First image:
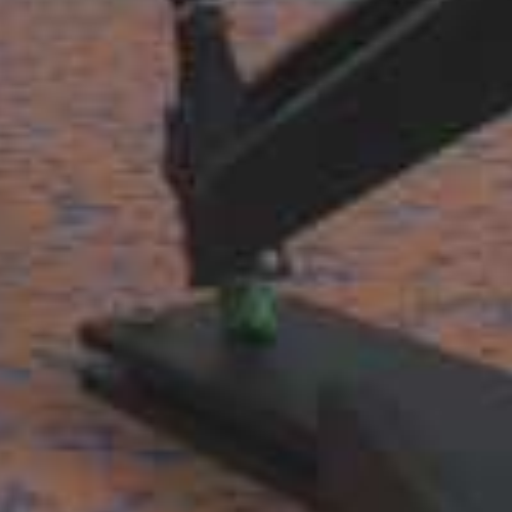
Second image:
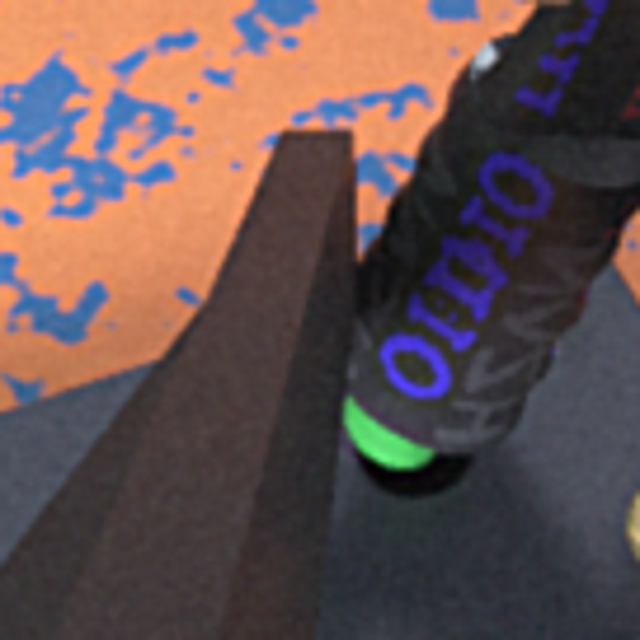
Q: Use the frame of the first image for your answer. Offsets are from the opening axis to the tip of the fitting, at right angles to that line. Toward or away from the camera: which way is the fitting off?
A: Toward the camera
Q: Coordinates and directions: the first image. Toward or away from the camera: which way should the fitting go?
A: Away from the camera
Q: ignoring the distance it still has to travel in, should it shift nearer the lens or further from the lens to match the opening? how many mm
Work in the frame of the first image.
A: further from the lens, 1.4 mm
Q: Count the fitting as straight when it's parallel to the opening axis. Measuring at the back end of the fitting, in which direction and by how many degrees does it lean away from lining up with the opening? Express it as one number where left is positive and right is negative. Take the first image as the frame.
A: +9°
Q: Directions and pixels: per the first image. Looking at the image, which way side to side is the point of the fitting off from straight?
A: Right
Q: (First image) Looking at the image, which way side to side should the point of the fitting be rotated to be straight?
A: Left
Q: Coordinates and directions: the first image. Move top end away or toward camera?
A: toward
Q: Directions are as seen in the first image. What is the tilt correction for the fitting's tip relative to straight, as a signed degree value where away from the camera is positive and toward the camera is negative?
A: +22°
